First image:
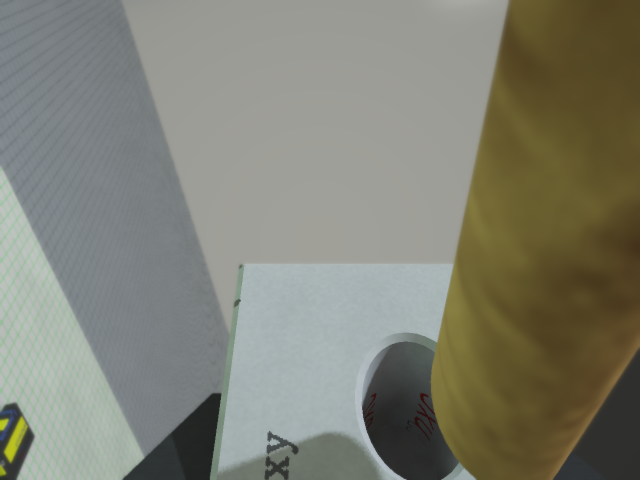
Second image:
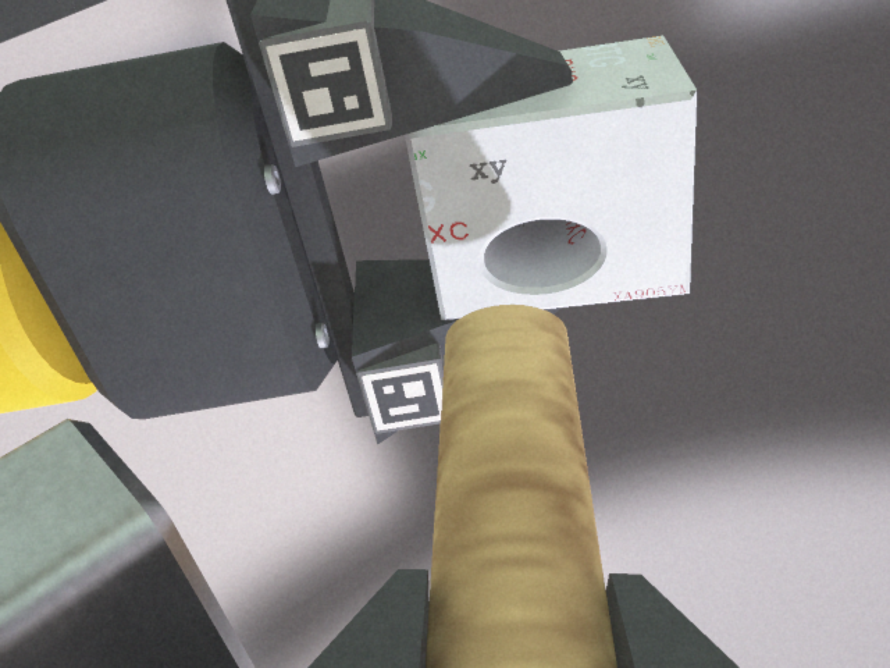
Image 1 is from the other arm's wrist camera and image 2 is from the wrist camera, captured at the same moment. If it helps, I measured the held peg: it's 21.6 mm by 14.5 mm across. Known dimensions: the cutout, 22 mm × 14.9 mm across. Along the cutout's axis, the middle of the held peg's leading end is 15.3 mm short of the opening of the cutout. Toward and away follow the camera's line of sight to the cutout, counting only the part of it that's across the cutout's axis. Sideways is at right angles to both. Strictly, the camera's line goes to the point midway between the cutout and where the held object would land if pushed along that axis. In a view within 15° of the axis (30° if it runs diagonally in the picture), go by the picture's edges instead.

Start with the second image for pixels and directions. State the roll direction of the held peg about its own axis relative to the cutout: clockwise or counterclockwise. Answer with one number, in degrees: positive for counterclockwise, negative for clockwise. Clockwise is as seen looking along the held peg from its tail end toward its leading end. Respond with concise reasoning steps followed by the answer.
Across its leading end, its midline runs from (446, 342) to (566, 333)
Matched to the cutout, that would run from (446, 344) to (566, 332)
So it's rolled about 2° clockwise
Final answer: -2
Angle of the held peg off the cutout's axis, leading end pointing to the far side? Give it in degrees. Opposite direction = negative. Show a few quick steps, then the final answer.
If it were straight, the held peg would be seen about 38° from end-on
It's seen about 36° from end-on
Its tail end leans 38 - 36 = 2° to the near side, so its leading end points to the far side
Final answer: +2
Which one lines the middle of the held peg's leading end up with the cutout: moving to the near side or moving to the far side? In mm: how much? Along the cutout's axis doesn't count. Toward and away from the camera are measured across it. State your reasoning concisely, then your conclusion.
The second image: leading end at (505, 338), cutout at (542, 257)
The first image: leading end at (496, 397), cutout at (414, 402)
Let g be the gap along the axis, d the offset away from the second image's camera, and s the offset to the right in the second image
s ≈ -7.8 mm
In the second image it looks 13.4 mm out along the axis: 0.53 g + 0.85 d + 0.04 s = 13.4
In the first image it looks 8.6 mm across the axis (right is positive): 0.96 d - 0.29 s = 8.6
Solving: g = 15.3 mm, d = 6.6 mm
Final answer: 6.6 mm to the near side
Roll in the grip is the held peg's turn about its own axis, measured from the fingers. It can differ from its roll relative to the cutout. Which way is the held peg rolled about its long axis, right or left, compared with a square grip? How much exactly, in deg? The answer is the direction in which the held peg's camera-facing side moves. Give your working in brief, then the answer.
Across its leading end, its midline runs from (446, 342) to (566, 333)
Square in the fingers, that would run from (446, 337) to (566, 339)
So it's rolled about 6° left
Final answer: 6° left
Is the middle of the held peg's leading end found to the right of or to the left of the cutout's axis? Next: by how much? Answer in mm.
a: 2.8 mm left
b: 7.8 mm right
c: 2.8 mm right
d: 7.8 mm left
d
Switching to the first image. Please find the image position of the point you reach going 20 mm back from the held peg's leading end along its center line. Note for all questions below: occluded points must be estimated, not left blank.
(541, 279)
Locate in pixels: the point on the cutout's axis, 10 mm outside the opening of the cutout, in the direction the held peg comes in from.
(424, 362)
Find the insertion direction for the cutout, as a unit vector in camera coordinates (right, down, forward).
[0.00, 0.71, 0.70]
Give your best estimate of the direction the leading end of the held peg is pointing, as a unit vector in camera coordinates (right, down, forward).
[0.02, 0.71, 0.70]
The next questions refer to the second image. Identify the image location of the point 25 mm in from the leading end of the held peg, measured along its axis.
(510, 435)
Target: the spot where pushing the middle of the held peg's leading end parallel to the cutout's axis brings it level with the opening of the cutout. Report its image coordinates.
(503, 289)
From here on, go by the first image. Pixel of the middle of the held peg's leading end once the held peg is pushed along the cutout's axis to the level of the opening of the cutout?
(470, 457)
